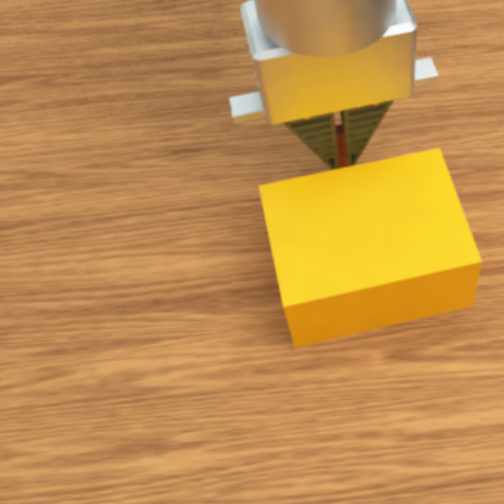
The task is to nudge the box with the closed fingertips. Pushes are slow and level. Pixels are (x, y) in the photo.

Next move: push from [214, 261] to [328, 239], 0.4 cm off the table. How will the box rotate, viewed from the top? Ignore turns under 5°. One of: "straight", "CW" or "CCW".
CW
